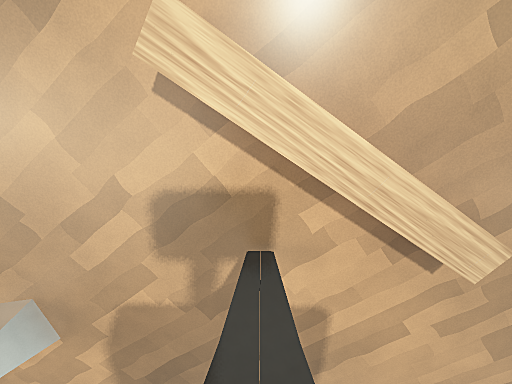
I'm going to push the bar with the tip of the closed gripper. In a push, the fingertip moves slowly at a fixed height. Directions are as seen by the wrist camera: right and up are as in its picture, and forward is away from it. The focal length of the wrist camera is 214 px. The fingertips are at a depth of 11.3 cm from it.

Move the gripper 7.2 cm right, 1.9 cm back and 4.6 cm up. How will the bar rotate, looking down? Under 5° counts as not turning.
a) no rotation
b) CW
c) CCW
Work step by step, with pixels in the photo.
The push goes from (260, 254) to (425, 162).
In the photo, it goes mostly right.
The center of mass is at (342, 162).
The push's line passes below the center of mass.
Pushing right, below the center of mass, turns it counterclockwise.
Answer: c
